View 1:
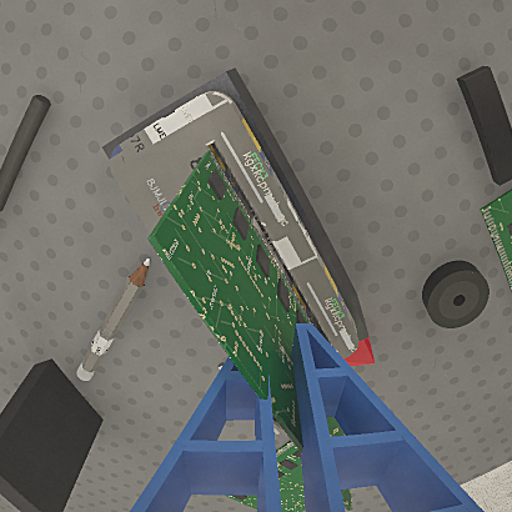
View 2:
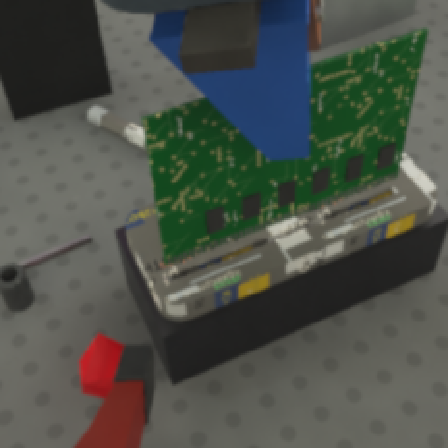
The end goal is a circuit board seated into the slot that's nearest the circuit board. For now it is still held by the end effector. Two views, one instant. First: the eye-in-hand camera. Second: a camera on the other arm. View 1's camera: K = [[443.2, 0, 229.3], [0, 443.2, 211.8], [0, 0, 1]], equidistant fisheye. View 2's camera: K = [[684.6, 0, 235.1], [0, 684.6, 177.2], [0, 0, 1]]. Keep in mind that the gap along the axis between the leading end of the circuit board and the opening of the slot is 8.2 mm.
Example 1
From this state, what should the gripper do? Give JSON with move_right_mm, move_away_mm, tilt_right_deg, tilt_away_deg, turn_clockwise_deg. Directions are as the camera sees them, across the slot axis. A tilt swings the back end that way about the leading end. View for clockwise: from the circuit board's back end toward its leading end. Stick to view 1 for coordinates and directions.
{"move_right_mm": -0.1, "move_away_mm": -0.2, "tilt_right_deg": 0, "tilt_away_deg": 0, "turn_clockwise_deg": 0}
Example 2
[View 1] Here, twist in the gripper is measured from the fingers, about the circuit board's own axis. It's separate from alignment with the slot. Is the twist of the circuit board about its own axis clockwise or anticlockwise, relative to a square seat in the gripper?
Anticlockwise
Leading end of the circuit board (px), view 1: (278, 270)
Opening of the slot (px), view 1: (278, 259)
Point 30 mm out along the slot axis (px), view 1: (277, 303)
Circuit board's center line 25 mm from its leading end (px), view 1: (277, 309)
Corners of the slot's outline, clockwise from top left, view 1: (210, 150), (216, 147), (332, 347), (326, 349)
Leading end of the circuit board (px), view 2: (286, 218)
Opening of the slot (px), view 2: (286, 232)
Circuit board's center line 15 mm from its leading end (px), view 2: (288, 191)
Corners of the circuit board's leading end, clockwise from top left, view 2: (171, 260), (389, 177), (391, 179), (173, 263)
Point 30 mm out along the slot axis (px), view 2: (289, 177)
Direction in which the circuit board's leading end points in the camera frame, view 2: [0.02, 0.69, 0.72]
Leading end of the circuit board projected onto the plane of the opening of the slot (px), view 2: (286, 232)
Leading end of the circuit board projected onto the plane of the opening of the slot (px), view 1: (278, 260)
